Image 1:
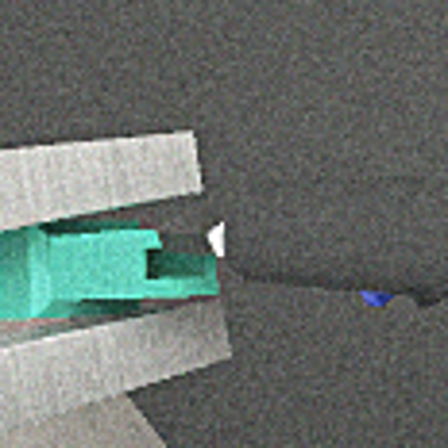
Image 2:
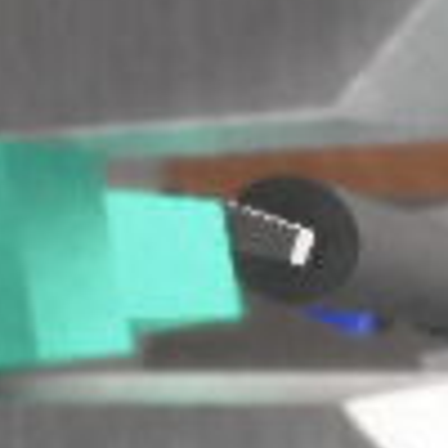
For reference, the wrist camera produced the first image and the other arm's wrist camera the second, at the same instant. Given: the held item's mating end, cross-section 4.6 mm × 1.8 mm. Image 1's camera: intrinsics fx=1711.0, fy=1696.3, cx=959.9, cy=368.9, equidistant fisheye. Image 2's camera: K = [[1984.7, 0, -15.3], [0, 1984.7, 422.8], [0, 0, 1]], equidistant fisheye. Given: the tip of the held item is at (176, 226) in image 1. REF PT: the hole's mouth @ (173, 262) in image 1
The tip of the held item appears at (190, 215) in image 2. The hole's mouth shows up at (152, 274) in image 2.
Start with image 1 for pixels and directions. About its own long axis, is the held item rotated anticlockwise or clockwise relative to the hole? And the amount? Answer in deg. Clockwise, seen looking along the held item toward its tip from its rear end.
anticlockwise, 30 degrees
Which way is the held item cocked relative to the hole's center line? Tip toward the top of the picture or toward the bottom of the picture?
up
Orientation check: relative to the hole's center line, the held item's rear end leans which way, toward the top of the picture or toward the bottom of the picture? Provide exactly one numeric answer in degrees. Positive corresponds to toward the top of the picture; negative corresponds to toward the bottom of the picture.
-4
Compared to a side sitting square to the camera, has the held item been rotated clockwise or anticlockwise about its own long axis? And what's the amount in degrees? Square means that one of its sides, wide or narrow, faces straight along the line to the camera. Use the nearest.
anticlockwise, 33 degrees
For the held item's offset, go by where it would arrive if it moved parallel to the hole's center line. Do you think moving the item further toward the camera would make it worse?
Yes
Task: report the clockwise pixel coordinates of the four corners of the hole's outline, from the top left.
(144, 248), (201, 246), (201, 277), (145, 279)
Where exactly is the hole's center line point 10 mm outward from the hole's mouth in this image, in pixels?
(235, 259)
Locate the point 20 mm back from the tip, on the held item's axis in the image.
(312, 231)
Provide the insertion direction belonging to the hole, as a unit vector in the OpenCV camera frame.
[-0.82, -0.02, 0.57]
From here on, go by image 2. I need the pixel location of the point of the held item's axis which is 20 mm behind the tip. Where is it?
(322, 247)
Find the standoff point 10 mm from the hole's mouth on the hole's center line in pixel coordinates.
(226, 275)
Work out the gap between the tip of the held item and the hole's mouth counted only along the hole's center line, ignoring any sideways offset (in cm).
0.31 cm
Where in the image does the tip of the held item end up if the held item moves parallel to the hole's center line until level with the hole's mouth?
(166, 213)
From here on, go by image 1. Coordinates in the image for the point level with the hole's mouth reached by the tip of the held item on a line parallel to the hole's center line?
(158, 228)
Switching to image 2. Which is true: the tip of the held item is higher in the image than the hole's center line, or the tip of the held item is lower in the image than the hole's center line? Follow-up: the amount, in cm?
higher, 0.30 cm
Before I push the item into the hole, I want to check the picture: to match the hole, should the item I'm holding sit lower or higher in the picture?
lower
